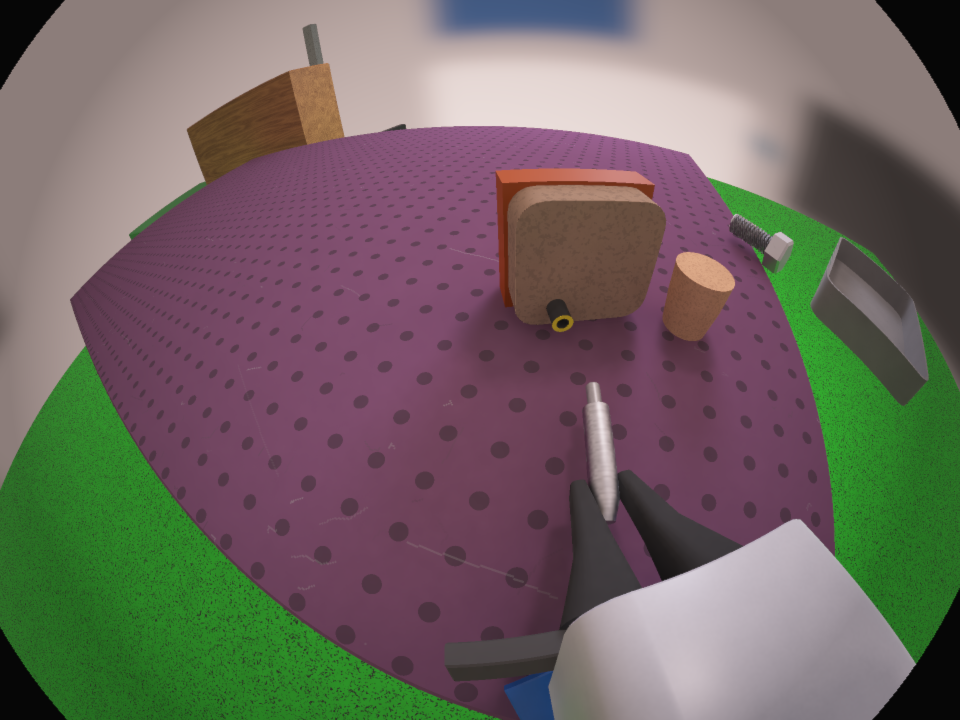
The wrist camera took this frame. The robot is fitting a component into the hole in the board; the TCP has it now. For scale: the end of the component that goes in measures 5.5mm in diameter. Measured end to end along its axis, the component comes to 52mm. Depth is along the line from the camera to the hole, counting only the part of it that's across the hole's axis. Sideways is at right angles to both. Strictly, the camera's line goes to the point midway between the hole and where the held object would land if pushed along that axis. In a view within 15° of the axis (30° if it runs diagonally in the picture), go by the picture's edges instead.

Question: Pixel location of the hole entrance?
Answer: (562, 323)

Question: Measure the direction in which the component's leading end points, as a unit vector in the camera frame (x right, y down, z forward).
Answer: [0.10, -0.76, 0.65]

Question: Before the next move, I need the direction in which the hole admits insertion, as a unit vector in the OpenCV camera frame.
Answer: [-0.08, -0.74, 0.66]

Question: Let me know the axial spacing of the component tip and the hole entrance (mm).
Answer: 38 mm

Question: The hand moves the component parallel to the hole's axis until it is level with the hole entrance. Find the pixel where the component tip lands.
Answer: (565, 317)

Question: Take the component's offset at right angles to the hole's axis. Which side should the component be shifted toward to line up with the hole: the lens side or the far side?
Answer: the far side

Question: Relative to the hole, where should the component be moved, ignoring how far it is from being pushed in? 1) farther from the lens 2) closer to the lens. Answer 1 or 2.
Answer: 1

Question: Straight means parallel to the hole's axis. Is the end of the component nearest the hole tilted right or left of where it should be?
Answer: right

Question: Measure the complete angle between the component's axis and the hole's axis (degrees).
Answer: 11 deg
